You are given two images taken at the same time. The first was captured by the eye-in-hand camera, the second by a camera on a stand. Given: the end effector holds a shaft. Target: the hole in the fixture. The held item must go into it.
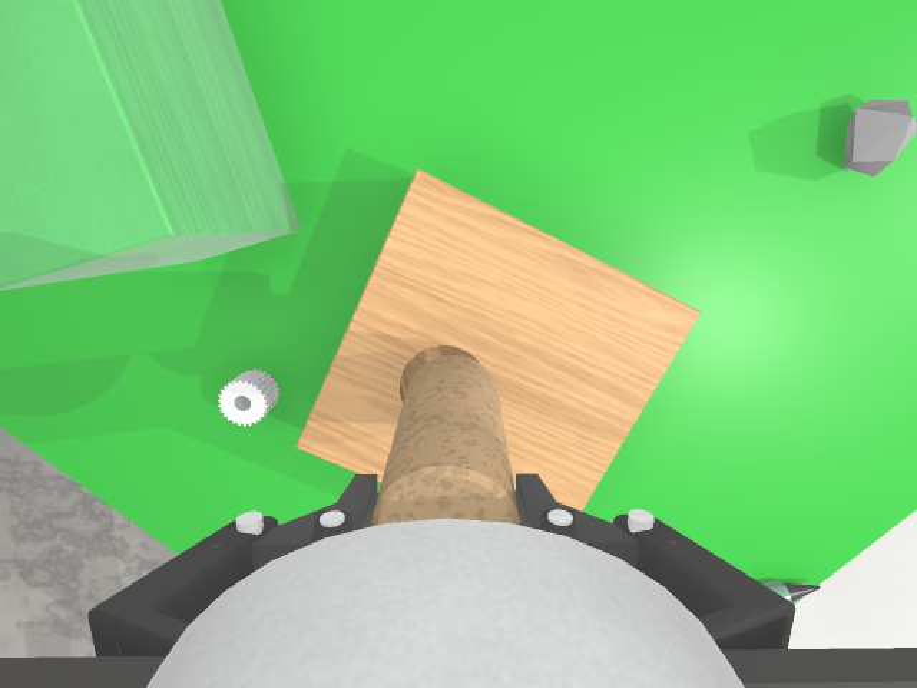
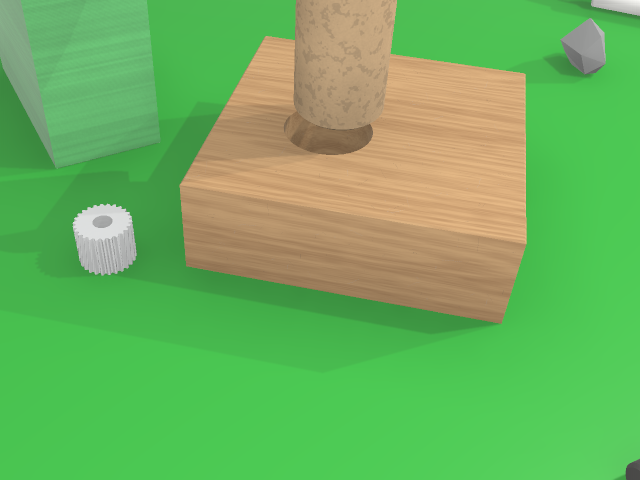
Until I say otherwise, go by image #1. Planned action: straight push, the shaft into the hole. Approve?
Not yet. Tilt the shaft's tail end 4° towards the camera, pivoting on its tip. Shift the shaft 3 mm left. Then guide it straight in.
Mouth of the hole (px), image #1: (443, 388)
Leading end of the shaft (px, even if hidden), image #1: (452, 397)
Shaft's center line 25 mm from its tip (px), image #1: (450, 431)
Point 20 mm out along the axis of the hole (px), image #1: (443, 408)
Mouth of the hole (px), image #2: (328, 129)
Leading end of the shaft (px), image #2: (338, 105)
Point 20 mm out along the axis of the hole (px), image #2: (332, 79)
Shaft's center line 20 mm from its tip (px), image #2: (342, 56)
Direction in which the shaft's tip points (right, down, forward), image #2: [-0.04, 0.70, 0.71]
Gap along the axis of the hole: 10 mm
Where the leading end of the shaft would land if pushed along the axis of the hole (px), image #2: (336, 128)
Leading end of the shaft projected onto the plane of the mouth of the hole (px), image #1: (452, 388)

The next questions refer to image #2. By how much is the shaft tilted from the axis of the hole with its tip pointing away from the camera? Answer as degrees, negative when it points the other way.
4

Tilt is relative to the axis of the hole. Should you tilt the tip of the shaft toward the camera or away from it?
toward

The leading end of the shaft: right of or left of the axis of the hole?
Right
